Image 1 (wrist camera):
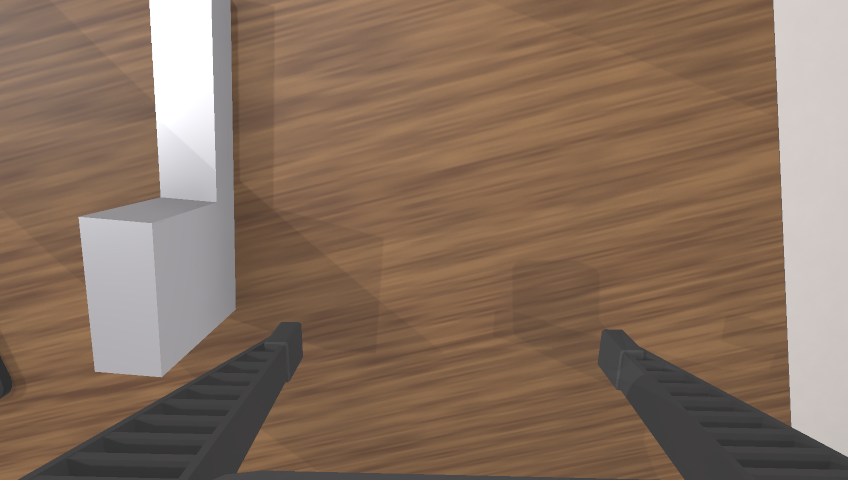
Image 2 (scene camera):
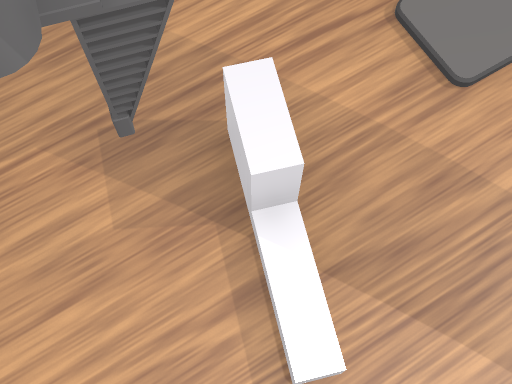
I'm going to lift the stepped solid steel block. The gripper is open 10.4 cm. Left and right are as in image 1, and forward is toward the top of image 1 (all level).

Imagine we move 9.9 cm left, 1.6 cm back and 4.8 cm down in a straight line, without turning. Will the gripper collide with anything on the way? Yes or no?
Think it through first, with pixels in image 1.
Path of the gripper's tip: [450, 343] to [232, 326]
Height above the table: 7.2 cm to 2.4 cm
After 5.2 cm, a finger hits the stepped solid steel block at [157, 333].
Answer: Yes
